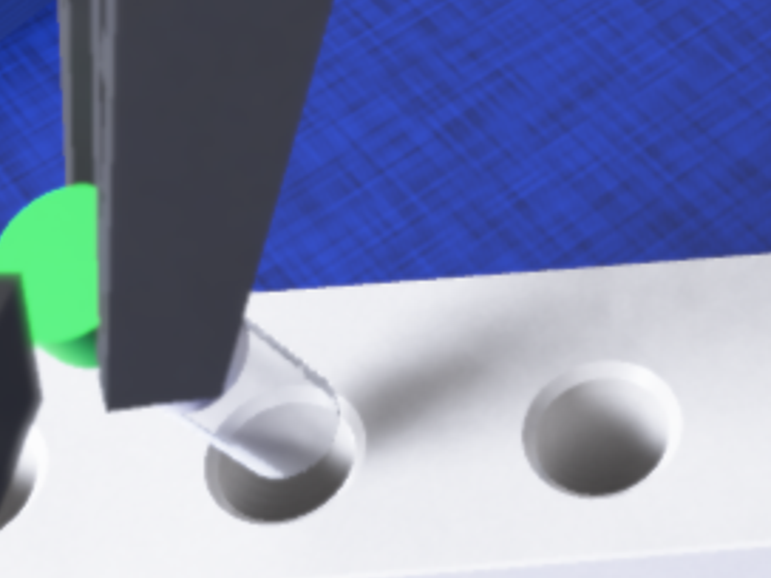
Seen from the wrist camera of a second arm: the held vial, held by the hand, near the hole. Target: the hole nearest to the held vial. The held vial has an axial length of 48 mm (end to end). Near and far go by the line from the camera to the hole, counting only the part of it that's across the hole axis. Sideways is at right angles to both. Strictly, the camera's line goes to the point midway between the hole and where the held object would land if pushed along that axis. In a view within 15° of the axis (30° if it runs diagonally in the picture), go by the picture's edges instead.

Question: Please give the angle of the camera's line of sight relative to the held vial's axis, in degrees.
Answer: 27°
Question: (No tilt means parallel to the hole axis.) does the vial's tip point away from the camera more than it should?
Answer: yes
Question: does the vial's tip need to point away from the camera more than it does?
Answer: no
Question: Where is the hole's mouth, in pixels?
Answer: (284, 453)
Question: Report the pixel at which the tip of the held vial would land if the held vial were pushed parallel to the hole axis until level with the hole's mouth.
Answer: (300, 455)
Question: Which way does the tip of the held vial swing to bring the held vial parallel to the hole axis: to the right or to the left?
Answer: Left
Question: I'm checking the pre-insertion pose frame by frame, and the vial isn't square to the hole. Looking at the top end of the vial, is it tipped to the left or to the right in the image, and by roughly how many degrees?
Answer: To the left, about 16°
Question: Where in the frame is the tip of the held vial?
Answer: (290, 424)
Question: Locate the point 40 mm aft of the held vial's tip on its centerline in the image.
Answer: (109, 294)
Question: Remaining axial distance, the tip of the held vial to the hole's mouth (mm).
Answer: 5.2 mm
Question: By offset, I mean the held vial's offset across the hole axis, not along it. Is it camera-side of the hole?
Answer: Yes.
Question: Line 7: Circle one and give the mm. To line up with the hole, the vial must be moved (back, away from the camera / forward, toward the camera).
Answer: Back, away from the camera, 0.9 mm
